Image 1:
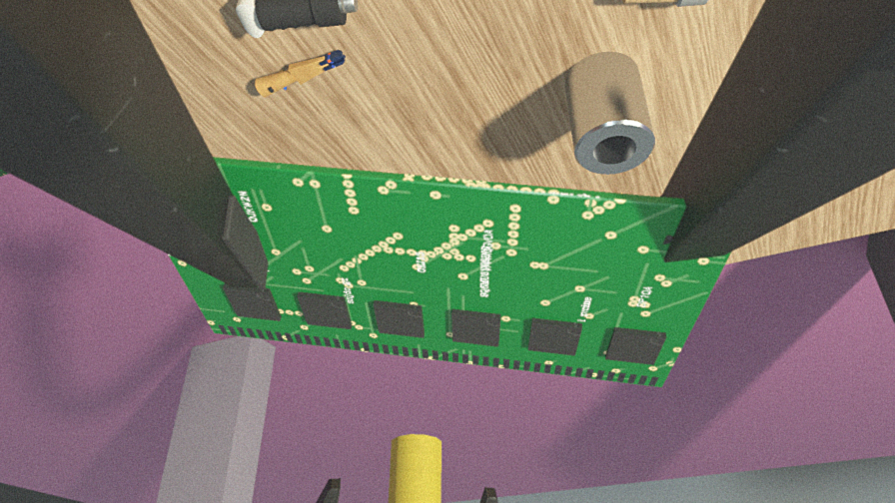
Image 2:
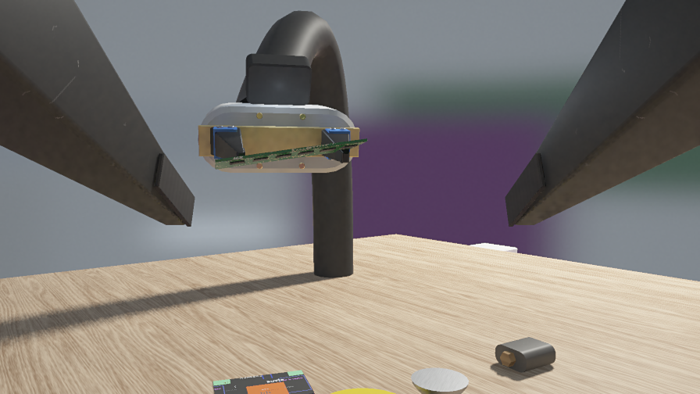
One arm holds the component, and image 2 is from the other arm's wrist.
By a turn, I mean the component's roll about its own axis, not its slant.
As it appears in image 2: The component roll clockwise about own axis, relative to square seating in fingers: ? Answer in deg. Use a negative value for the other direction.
-8
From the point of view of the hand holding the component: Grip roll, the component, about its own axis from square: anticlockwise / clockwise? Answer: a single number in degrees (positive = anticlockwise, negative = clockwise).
-8
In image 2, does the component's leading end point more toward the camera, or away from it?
Toward
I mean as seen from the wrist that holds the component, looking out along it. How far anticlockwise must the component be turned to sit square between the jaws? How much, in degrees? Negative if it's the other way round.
8
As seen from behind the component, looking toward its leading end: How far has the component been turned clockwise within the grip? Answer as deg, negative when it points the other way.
8
